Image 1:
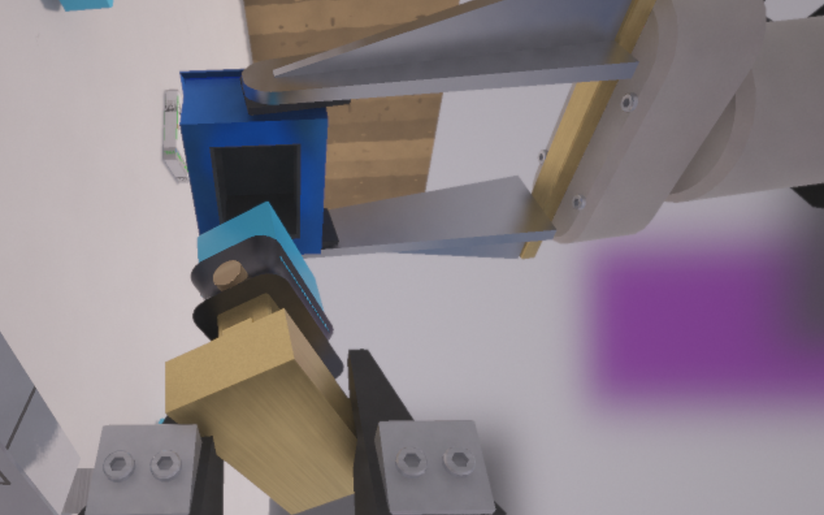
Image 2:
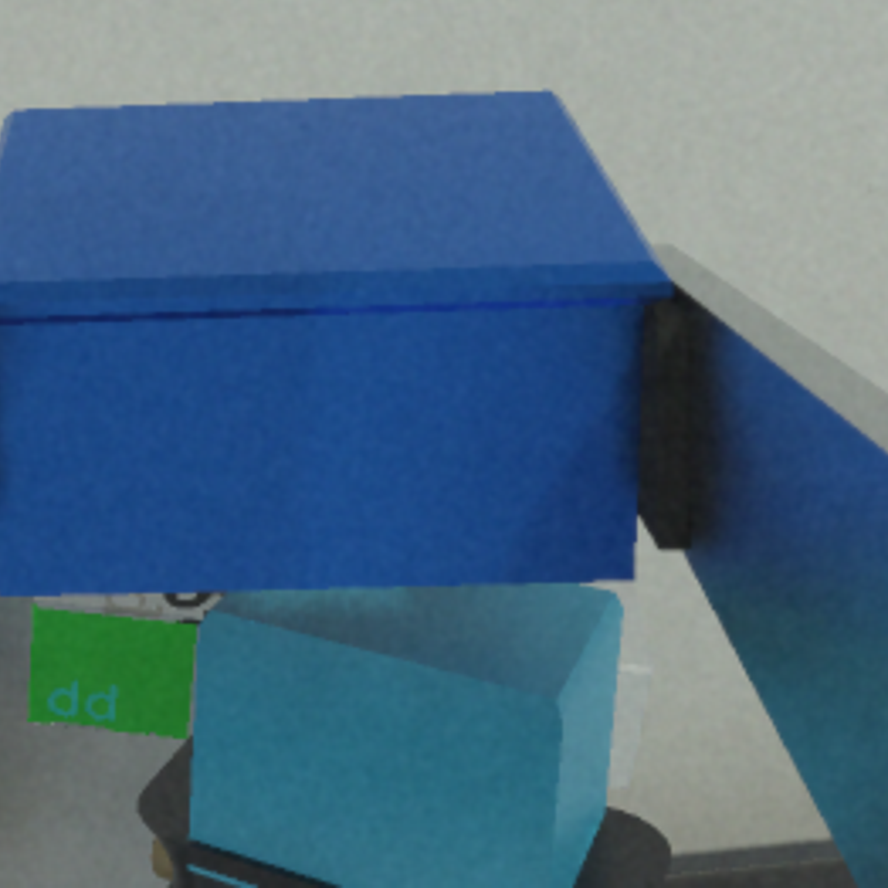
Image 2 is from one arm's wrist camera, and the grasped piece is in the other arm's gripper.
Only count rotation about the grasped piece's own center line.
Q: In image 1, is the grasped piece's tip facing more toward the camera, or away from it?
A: away

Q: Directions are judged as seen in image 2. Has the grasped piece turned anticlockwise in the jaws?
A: no
